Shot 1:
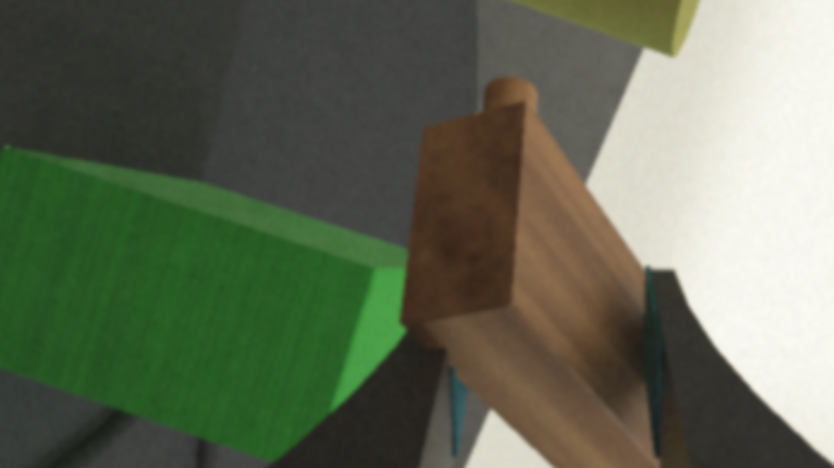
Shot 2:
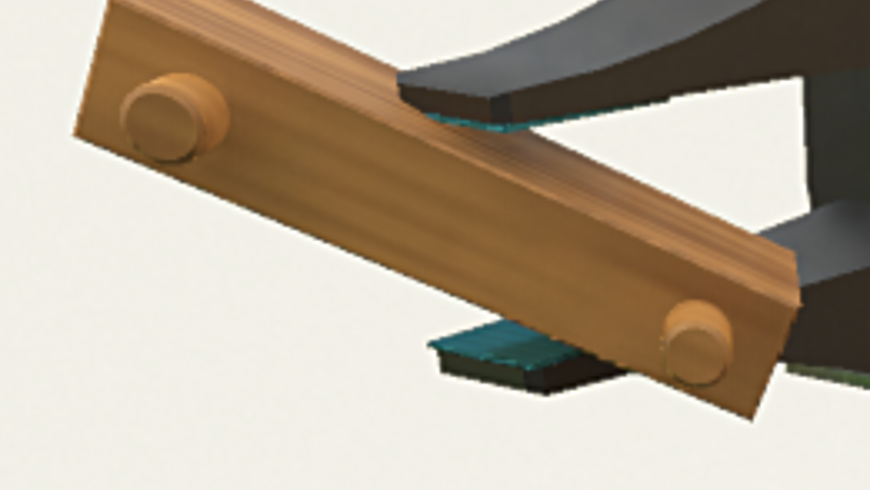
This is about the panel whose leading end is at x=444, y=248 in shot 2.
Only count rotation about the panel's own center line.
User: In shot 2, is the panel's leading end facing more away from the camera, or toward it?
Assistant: toward

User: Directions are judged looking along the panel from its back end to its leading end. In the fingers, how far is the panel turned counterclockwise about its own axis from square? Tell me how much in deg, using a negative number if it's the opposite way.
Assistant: 24

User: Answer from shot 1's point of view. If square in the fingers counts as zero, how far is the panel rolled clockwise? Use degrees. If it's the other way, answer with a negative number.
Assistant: -24

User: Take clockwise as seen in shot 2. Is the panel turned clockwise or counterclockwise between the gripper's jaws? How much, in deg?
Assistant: clockwise, 24 deg
